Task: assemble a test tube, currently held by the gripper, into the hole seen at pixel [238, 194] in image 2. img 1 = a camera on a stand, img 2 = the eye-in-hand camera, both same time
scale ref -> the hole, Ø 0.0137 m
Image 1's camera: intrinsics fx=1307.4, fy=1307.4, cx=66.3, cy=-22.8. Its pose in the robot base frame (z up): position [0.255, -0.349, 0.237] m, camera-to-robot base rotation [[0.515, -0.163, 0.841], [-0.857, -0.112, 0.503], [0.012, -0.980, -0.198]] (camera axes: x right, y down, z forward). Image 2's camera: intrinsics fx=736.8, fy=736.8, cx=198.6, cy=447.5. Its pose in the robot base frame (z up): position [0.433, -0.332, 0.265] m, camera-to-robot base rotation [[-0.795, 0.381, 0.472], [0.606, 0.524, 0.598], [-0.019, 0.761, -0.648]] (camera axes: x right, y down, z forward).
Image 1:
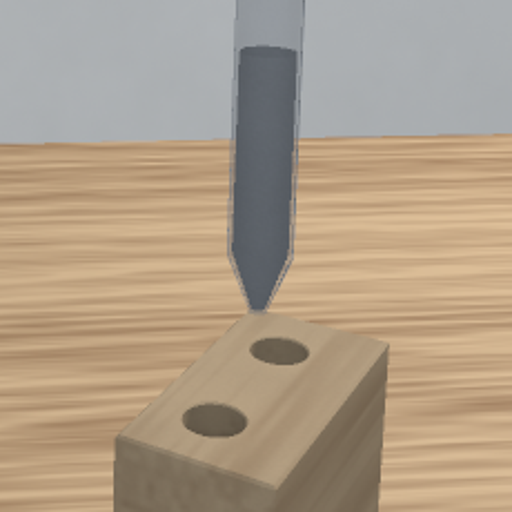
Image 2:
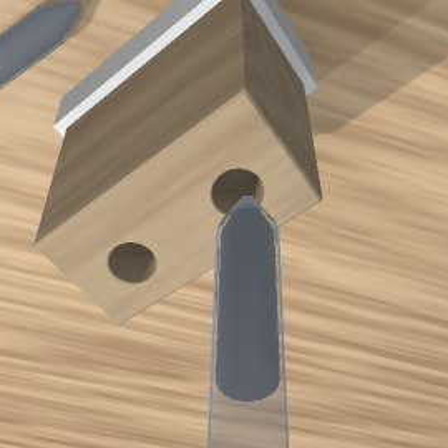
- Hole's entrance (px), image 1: (213, 419)
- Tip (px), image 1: (257, 312)
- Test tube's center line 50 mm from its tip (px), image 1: (267, 61)
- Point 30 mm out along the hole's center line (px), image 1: (218, 287)
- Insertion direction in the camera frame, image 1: [-0.01, 0.98, 0.20]
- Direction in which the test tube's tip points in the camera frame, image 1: [-0.02, 0.99, 0.15]
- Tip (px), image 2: (247, 202)
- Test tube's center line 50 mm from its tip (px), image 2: (247, 371)
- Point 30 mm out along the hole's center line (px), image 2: (240, 263)
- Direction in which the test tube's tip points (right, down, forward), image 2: [0.04, -0.79, 0.62]
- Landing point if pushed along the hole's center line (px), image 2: (244, 128)
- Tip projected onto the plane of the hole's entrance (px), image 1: (250, 462)

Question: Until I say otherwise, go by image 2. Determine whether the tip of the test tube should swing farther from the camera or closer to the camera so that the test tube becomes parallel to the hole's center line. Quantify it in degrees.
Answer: Farther, 2°

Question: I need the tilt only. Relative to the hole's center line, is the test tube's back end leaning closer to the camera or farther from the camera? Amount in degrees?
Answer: Farther, 2°

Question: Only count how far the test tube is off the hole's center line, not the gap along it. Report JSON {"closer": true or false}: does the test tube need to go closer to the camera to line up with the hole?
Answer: {"closer": false}

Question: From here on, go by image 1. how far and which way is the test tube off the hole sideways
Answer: 7.9 mm right

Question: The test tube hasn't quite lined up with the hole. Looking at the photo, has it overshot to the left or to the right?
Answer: It has overshot to the right.
